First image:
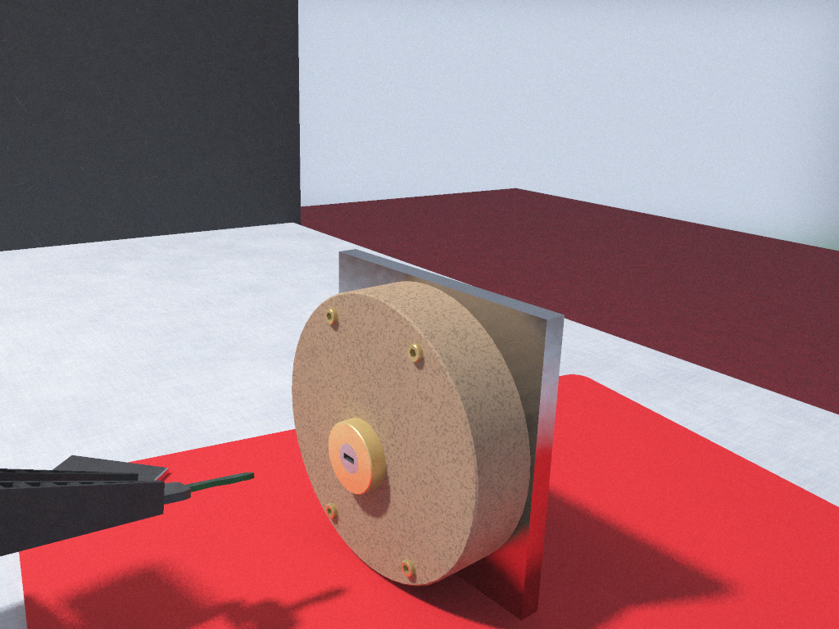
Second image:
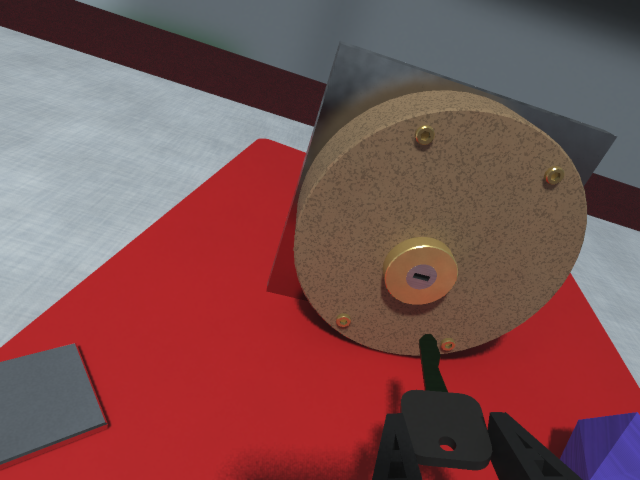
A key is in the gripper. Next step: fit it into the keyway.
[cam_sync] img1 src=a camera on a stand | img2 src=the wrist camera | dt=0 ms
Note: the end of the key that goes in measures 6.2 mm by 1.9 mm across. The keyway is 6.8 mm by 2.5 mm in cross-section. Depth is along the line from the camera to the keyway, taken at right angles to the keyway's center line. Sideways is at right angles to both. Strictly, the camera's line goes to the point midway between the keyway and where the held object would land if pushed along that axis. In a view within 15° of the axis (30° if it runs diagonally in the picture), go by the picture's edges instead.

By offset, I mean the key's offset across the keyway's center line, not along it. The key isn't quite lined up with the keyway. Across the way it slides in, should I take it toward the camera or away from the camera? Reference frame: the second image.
away

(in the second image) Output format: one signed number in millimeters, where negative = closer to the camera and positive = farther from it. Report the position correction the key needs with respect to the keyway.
6.4

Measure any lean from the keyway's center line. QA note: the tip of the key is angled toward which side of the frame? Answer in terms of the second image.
Right

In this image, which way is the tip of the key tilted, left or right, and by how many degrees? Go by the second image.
Right, 5 degrees

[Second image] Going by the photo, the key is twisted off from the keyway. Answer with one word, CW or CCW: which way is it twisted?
CCW

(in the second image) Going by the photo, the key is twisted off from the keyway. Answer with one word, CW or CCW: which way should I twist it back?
CW

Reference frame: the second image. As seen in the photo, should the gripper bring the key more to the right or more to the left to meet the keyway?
It should bring it more to the right.

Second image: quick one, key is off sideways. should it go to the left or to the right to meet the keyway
to the right

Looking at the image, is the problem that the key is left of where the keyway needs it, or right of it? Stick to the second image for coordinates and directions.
It's left of it.

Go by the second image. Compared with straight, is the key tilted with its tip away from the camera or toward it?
It's tilted with its tip away from the camera.

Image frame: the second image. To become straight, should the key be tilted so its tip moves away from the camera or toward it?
It should be tilted so its tip moves toward the camera.
